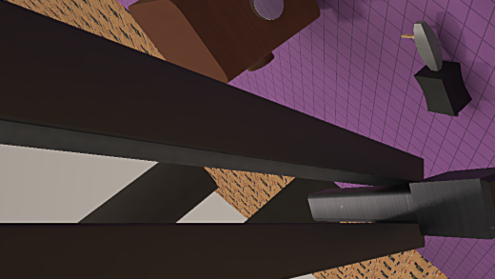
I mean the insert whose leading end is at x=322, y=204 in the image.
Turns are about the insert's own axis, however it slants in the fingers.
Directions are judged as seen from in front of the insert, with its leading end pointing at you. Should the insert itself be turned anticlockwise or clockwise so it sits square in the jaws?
anticlockwise

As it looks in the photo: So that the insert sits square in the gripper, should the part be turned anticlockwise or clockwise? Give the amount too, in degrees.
clockwise, 16 degrees
